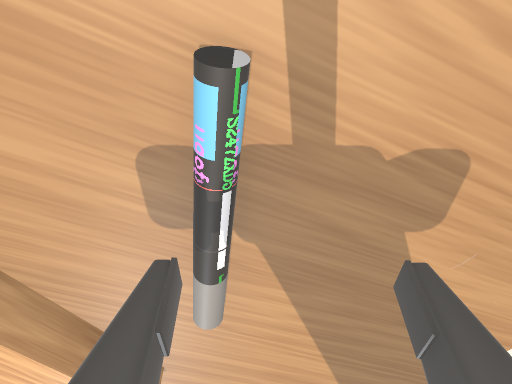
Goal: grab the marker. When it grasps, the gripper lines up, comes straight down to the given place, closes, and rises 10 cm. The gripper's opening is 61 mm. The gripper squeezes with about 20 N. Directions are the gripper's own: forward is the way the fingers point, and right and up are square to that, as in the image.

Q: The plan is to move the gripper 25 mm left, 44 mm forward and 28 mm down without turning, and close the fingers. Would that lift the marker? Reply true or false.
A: true
